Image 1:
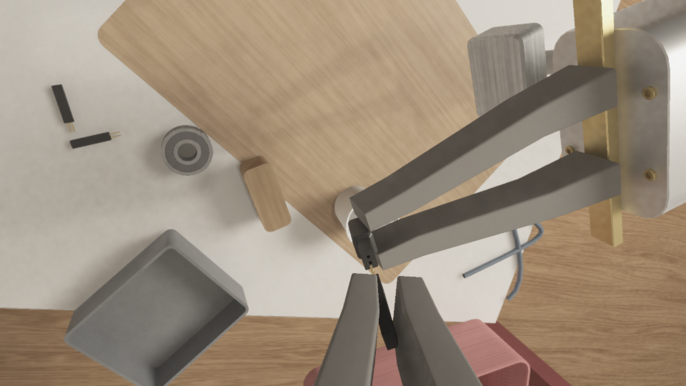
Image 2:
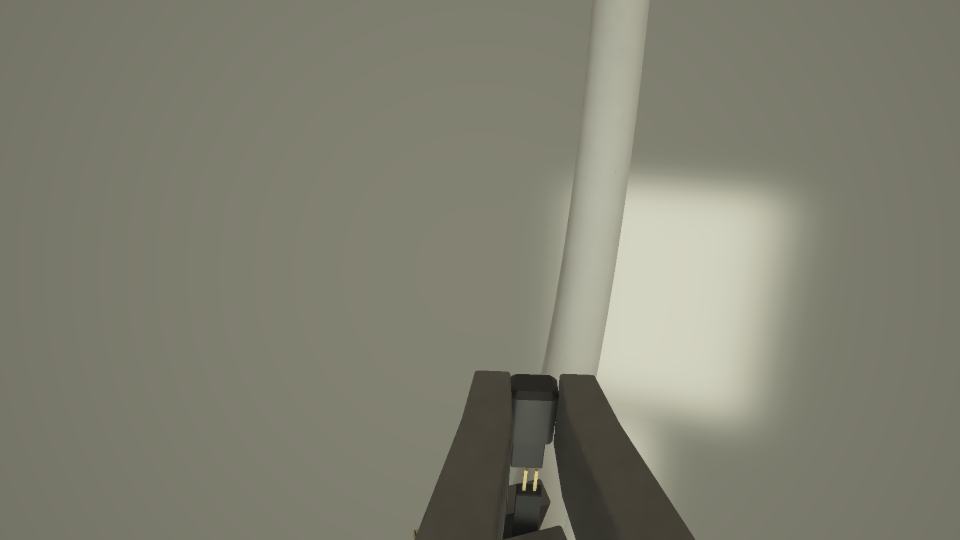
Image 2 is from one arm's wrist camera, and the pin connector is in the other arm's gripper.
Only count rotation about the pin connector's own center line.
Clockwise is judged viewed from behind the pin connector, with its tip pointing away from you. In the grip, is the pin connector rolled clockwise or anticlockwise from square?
anticlockwise

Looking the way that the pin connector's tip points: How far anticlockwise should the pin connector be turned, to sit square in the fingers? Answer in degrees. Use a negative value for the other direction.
-21
